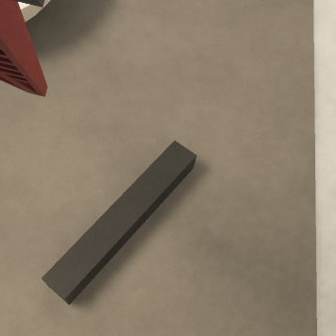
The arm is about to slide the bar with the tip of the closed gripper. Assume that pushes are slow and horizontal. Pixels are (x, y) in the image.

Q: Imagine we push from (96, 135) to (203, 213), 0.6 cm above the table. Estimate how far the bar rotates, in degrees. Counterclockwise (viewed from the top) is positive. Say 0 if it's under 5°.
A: -42
